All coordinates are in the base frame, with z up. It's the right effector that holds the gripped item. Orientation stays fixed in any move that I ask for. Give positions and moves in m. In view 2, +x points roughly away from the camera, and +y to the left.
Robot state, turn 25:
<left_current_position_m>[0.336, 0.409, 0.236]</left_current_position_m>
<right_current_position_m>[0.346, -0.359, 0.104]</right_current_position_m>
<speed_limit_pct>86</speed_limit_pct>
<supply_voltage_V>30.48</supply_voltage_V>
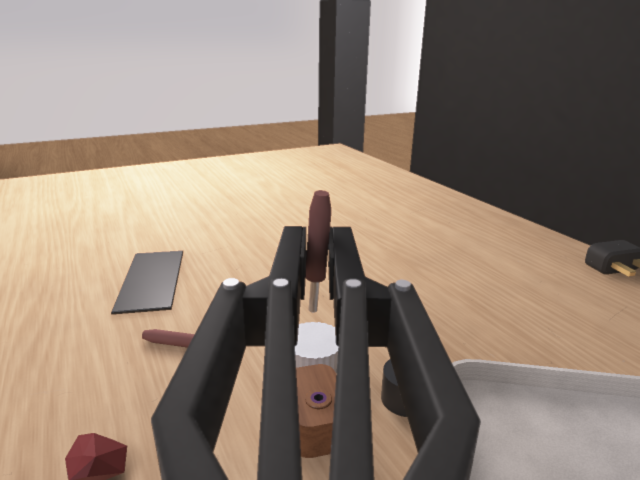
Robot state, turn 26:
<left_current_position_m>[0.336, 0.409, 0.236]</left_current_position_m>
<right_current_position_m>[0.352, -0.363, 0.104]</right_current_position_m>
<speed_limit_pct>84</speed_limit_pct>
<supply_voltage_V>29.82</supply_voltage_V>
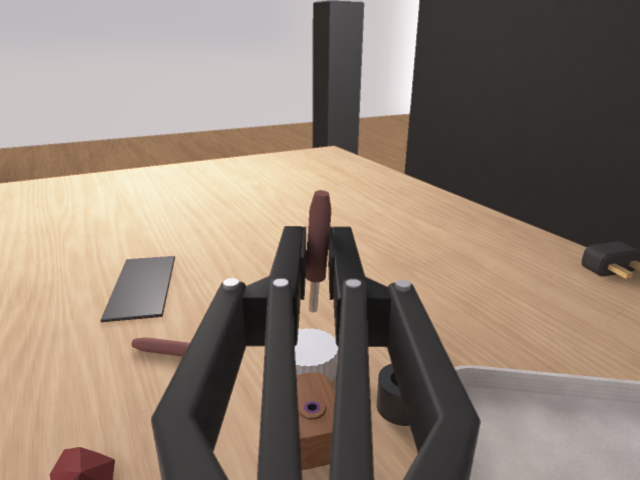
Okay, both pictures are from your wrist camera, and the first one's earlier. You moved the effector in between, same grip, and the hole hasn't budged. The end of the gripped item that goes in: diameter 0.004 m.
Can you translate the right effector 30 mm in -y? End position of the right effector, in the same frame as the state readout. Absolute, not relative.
[0.352, -0.393, 0.104]

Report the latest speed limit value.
84%

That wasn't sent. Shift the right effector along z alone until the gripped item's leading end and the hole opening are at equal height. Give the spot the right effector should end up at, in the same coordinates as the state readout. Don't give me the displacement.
[0.352, -0.363, 0.052]
